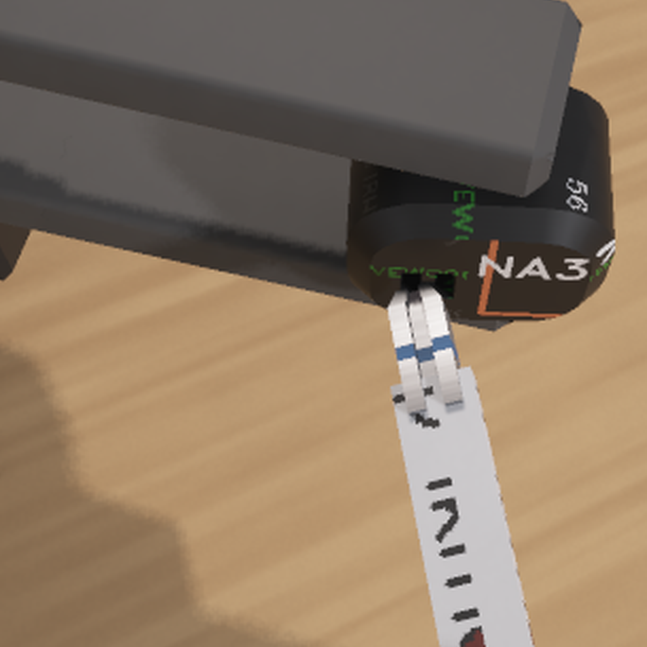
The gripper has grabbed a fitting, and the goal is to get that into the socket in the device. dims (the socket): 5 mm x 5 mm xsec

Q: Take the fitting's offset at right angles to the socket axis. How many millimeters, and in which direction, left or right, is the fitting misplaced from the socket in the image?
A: 1.1 mm, left

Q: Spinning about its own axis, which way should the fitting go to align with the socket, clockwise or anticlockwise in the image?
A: It should go clockwise.

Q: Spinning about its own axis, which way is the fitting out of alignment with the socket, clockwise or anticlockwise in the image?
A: It's out anticlockwise.

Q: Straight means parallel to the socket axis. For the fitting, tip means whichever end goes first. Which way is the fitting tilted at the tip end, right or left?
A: Left

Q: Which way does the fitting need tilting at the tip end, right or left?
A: Right

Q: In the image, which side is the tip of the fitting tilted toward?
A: Left

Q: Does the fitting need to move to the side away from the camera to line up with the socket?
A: Yes
